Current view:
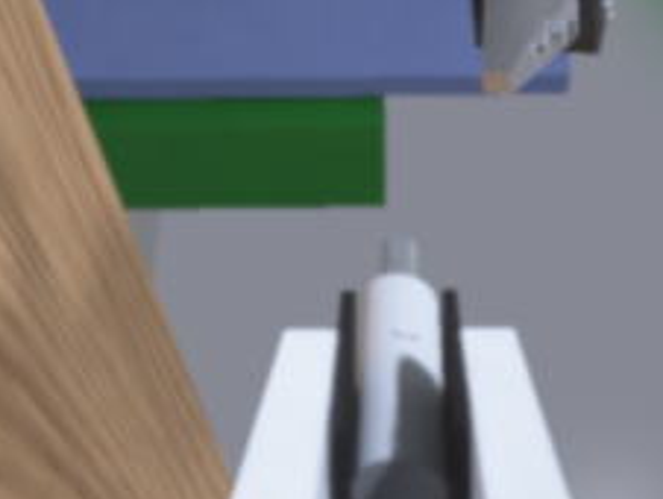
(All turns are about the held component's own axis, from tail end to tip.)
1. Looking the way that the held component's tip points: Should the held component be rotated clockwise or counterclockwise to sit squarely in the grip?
counterclockwise

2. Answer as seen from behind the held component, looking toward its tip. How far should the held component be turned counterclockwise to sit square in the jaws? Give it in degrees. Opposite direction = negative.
13

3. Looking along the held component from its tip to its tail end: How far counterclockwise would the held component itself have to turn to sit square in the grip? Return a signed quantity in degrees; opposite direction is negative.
-13

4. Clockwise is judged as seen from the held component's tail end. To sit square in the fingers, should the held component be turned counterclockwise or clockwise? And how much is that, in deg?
13° counterclockwise
